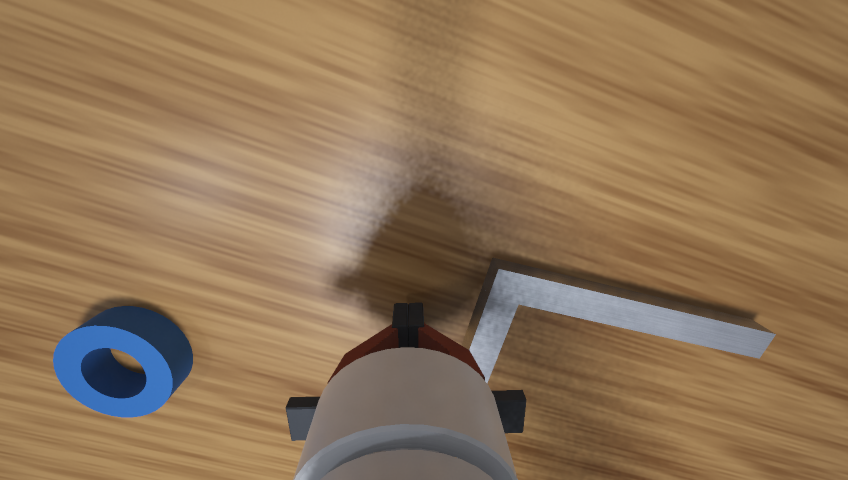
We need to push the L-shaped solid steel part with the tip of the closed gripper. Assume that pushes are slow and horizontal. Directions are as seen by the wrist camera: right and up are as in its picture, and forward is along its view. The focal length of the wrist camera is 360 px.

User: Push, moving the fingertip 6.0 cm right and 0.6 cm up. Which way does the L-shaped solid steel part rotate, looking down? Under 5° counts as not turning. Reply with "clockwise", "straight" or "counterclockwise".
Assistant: straight
